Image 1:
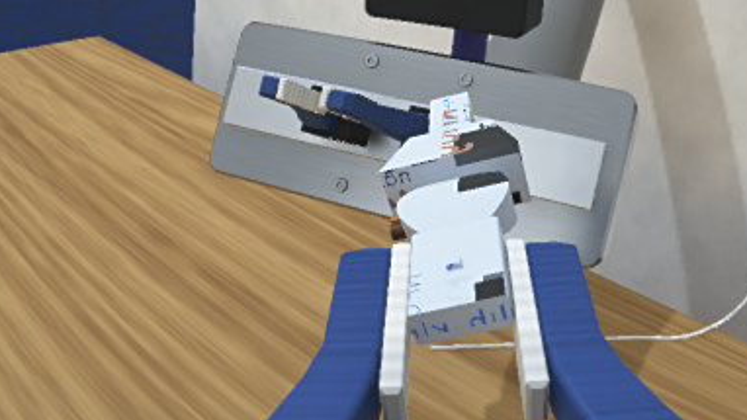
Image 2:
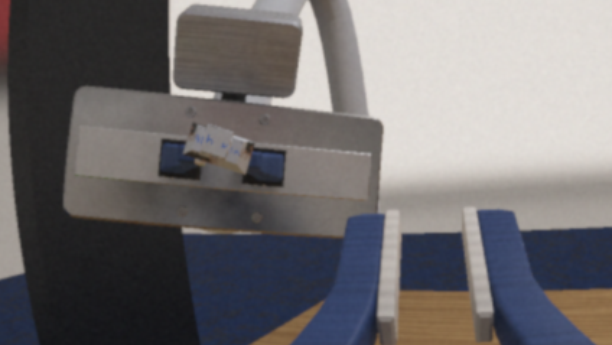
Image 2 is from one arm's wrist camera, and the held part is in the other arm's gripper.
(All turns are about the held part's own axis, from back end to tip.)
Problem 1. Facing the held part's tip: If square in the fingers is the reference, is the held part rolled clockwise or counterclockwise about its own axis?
clockwise
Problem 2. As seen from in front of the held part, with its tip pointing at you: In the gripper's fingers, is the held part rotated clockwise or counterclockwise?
clockwise
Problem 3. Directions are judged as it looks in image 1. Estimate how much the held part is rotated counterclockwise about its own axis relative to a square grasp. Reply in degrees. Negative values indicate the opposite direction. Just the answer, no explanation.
12
